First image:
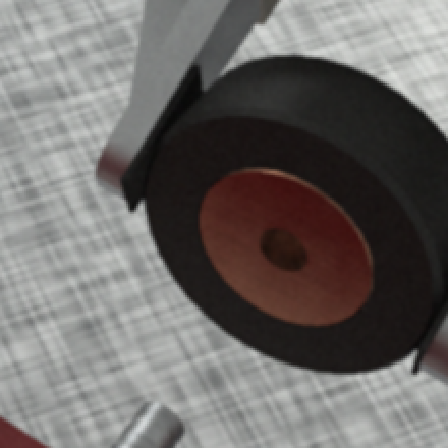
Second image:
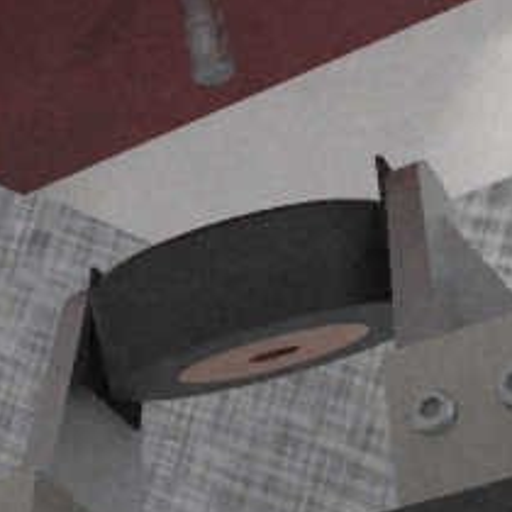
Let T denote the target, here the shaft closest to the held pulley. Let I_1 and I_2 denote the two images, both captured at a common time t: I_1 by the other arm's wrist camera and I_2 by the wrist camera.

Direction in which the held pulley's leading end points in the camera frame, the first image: [-0.56, 0.59, -0.58]

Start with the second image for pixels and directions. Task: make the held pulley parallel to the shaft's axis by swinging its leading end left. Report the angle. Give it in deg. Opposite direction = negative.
-3

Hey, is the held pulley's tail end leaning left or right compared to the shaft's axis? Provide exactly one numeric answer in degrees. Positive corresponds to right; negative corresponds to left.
3
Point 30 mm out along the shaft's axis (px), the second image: [258, 283]
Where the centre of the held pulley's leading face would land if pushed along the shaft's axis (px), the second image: [206, 67]
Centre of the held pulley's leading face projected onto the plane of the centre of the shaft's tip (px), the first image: [165, 409]
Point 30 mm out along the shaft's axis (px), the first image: [292, 245]
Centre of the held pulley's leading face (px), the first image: [283, 250]
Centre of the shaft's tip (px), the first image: [163, 419]

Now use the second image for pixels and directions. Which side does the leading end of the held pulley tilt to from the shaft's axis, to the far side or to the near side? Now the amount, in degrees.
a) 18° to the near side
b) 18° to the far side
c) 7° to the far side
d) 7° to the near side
d

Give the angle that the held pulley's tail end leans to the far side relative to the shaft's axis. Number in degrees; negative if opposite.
7
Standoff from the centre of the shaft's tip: 27.1 mm

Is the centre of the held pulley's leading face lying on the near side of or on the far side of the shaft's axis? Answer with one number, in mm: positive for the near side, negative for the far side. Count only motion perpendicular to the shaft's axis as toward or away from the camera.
2.1
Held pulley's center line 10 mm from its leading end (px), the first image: [320, 202]
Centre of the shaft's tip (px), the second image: [213, 73]
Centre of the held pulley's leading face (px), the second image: [246, 256]
